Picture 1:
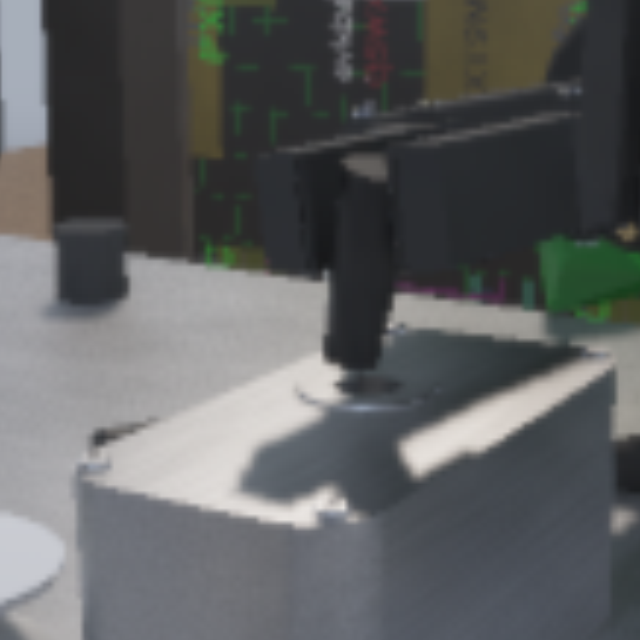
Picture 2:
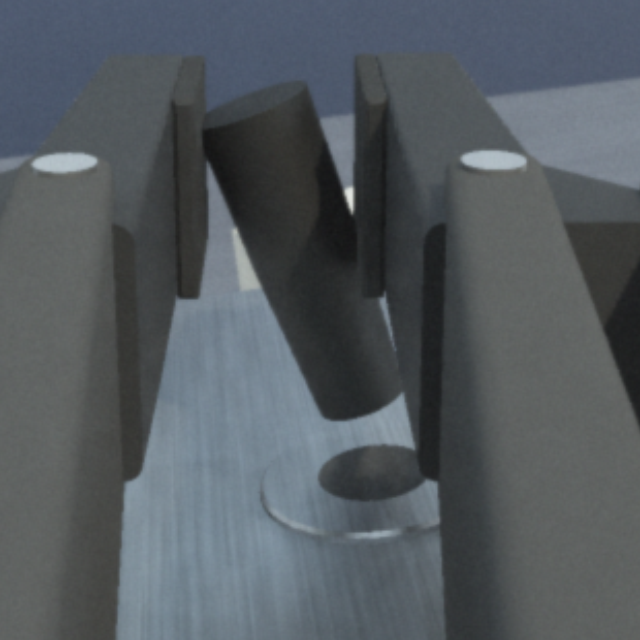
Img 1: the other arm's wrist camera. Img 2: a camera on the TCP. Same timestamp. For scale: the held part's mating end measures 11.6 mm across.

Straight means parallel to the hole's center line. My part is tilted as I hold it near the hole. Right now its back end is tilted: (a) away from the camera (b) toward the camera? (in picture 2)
a
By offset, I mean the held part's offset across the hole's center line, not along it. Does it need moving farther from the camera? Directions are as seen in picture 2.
No.
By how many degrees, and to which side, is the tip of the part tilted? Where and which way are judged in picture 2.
13° to the right
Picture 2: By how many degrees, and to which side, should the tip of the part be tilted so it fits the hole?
13° to the left
